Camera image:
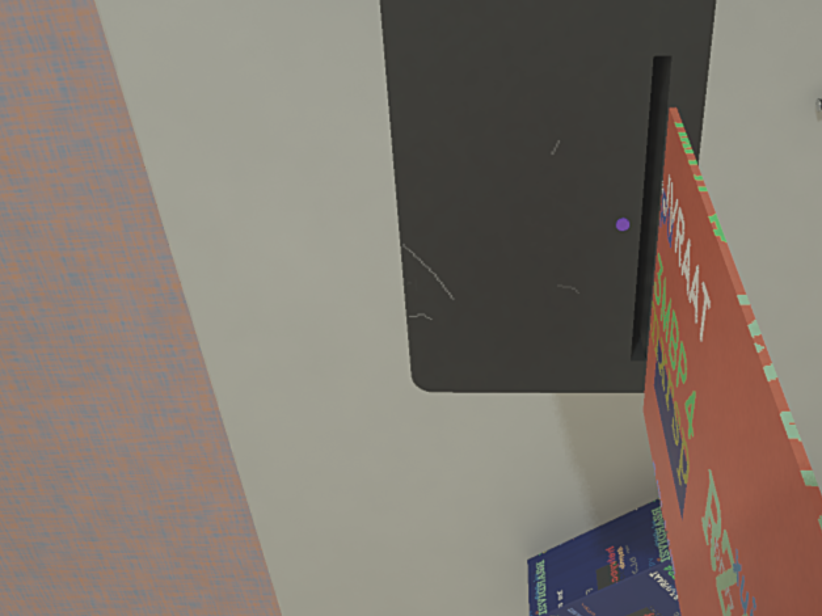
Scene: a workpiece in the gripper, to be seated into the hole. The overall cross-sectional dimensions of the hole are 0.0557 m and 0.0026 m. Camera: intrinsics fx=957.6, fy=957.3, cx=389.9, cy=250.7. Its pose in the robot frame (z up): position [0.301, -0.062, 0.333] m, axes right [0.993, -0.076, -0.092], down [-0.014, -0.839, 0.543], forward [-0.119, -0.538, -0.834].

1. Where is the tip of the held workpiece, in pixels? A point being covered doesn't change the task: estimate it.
[657, 273]
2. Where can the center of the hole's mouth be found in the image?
[649, 223]
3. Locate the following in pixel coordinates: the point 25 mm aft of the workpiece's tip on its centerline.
[685, 384]
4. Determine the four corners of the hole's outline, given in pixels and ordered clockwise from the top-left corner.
[653, 56], [672, 55], [645, 360], [630, 360]
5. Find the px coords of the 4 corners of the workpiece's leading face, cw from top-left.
[668, 116], [675, 116], [648, 403], [643, 403]
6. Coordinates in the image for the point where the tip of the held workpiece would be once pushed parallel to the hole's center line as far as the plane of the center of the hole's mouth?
[647, 234]
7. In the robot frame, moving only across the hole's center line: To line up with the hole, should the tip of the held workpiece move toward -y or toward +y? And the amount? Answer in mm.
+y, 2 mm
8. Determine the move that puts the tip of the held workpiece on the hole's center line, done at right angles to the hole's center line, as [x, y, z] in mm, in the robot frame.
[0.1, 2.0, 0.0]
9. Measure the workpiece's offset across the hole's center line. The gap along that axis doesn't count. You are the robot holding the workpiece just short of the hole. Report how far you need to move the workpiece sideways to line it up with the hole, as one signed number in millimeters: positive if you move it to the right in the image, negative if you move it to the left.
+1 mm
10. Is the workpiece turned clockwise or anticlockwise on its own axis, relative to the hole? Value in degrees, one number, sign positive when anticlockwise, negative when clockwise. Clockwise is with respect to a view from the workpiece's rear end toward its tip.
0
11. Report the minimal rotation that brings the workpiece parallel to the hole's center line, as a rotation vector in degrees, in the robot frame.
[0, 0, 0]
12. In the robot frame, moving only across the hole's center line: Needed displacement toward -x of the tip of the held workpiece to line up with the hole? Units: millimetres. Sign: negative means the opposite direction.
0
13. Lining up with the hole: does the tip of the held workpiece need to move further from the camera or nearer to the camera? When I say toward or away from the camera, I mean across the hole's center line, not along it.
nearer
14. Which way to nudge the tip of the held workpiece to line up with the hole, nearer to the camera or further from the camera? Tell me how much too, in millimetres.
nearer, 2 mm
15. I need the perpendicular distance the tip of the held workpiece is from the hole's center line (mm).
2 mm
